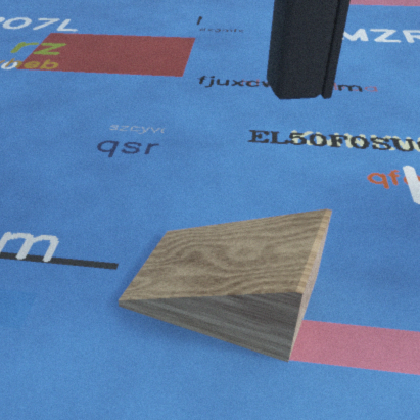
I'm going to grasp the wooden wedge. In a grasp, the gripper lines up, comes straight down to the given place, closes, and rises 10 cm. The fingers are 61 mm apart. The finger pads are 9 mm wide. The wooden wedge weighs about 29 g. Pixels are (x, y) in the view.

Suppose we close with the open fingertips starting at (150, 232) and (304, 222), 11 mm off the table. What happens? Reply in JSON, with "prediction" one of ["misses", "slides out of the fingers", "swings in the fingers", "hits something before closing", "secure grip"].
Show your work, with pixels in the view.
Way in: clear.
The fingers overlap it by 6 mm from their tips.
They meet a corner or a slope.
That's too steep for friction to hold.
Answer: {"prediction": "slides out of the fingers"}
